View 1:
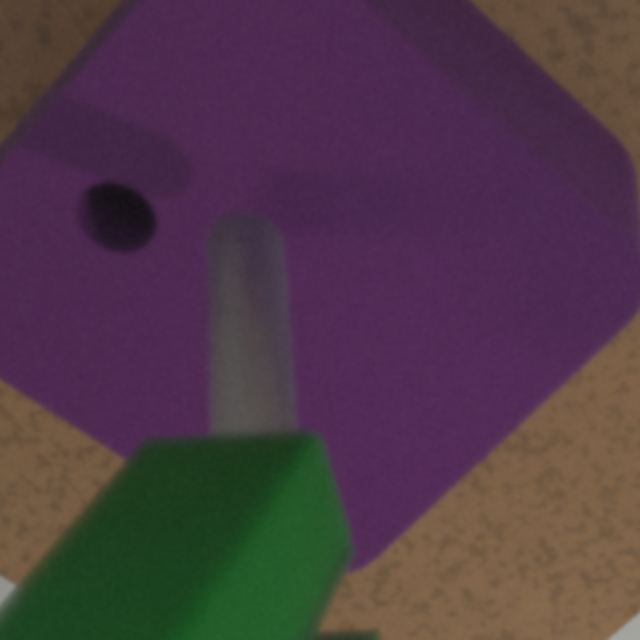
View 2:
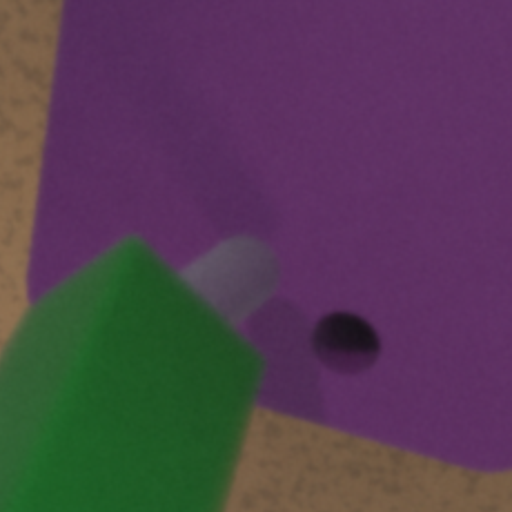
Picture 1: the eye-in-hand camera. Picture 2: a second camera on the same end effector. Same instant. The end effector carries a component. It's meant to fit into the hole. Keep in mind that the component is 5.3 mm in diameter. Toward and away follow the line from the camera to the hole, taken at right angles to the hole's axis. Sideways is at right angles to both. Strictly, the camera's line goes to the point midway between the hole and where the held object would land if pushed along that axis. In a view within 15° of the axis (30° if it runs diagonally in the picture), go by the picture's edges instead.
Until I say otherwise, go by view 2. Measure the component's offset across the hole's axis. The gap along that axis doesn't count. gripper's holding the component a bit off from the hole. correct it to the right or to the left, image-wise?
to the right
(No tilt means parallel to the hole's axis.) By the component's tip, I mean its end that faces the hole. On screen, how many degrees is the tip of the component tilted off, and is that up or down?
10.0°, down
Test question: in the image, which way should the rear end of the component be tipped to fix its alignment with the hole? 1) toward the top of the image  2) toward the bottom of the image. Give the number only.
2
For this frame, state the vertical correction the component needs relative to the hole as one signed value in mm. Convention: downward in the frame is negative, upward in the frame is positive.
-9 mm
